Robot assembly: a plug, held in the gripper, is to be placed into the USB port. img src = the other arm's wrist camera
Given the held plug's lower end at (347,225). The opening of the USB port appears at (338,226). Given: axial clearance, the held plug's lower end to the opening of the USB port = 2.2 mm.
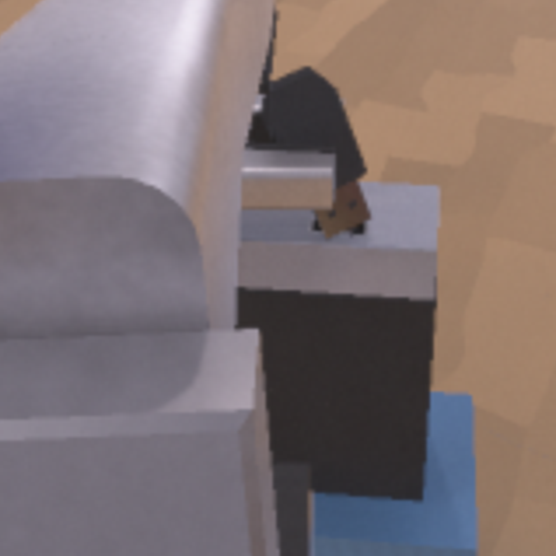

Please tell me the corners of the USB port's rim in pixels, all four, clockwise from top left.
(313,219), (365,222), (364,234), (311,231)

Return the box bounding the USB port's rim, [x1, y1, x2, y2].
[311, 219, 365, 234]

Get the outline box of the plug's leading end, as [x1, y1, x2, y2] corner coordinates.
[321, 211, 373, 240]

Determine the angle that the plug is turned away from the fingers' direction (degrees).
70 degrees

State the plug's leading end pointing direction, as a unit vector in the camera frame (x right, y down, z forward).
[0.34, 0.85, 0.41]

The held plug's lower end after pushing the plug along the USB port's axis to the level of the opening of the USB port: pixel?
(346,233)

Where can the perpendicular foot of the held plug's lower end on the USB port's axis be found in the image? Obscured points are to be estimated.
(338,219)

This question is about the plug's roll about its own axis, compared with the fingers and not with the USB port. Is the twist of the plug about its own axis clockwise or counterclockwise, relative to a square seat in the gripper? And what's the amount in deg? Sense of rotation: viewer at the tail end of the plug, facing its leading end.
Can't tell exactly from this view: probably between 8 degrees counterclockwise and 39 degrees counterclockwise. I'd look again from closer, or from another side.

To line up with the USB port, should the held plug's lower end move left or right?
left

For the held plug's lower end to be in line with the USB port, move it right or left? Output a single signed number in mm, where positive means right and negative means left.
-2.0

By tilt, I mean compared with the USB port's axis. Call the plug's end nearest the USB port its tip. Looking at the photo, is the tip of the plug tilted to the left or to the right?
To the right.

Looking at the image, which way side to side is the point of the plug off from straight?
Right

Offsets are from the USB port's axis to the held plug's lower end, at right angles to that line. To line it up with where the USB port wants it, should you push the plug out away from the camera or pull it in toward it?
Push out

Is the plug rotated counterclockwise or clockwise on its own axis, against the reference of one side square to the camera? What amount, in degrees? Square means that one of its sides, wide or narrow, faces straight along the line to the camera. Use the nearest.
Can't tell exactly from this view: somewhere between 16 degrees clockwise and 15 degrees counterclockwise. A closer look or another angle would help.

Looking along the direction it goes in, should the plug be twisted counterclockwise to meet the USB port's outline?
No.

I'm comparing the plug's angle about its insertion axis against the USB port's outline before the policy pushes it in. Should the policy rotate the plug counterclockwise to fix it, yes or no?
No.
